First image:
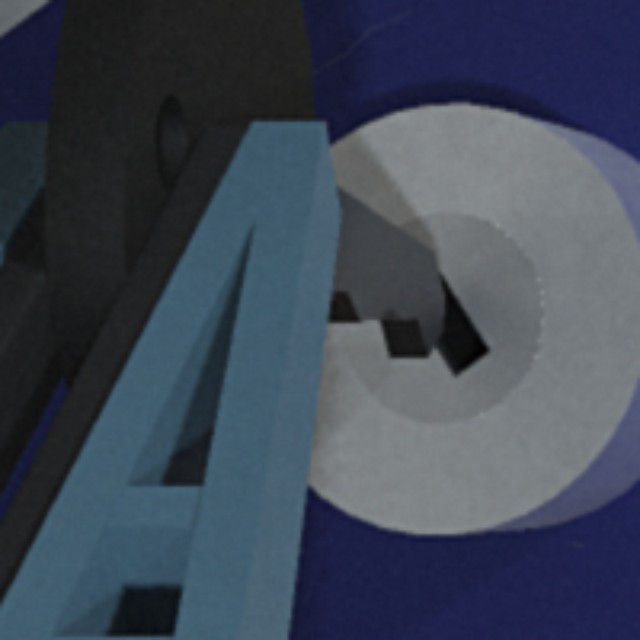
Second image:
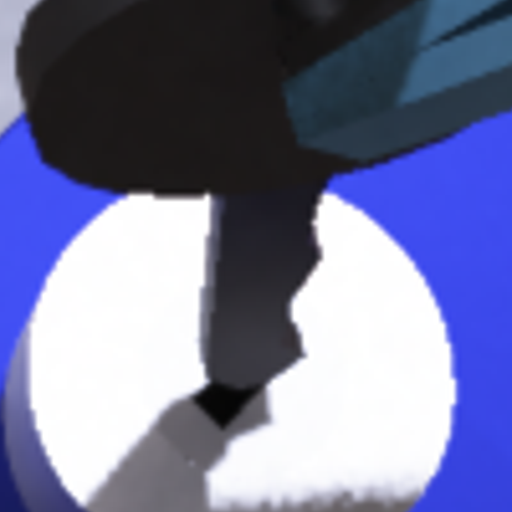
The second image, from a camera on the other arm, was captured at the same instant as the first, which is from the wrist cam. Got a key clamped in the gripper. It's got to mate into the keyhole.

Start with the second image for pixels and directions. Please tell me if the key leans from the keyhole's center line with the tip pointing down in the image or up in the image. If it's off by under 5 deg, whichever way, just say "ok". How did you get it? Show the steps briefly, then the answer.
Tip at (251, 368)
30 mm back along its center line: (280, 151)
If it were straight, that would be at (359, 224)
The difference has a component of 68.5 px up in the image
At about 18.75 px/mm, that's 68.5 / 18.75 = 3.7 mm
Its rear end leans asin(3.7 / 30) = 7° that way, so its tip points down in the image
Final answer: down
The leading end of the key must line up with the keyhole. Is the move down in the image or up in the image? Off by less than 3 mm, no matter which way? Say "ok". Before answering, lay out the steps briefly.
Tip at (251, 368), keyhole at (244, 376)
Gap along the axis ≈ 2.3 mm
Pushed straight in, it lands at (243, 378)
Its miss has a component of 2.4 px down in the image
Scale that way ≈ 16.5 px/mm
Offset = 2.4 / 16.5 = 0.1 mm
Final answer: ok
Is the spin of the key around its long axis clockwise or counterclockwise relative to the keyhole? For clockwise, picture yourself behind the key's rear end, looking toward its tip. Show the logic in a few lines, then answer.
Across its tip, its midline runs from (235, 371) to (267, 365)
Matched to the keyhole, that would run from (240, 379) to (262, 357)
So it's rolled about 35° clockwise
Final answer: clockwise
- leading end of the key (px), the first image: (425, 314)
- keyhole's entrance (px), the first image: (443, 317)
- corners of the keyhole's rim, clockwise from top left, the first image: (395, 283), (431, 257), (491, 351), (455, 377)
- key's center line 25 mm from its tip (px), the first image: (302, 241)
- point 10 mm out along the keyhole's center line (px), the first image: (372, 310)
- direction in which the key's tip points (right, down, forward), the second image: [-0.19, 0.32, 0.93]
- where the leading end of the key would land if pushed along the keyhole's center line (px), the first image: (441, 316)
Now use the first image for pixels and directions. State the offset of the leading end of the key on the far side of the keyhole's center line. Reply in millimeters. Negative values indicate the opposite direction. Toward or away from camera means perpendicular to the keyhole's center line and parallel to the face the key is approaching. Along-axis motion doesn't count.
0.1
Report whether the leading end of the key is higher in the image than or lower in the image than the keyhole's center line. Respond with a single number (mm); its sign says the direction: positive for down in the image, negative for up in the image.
-0.1
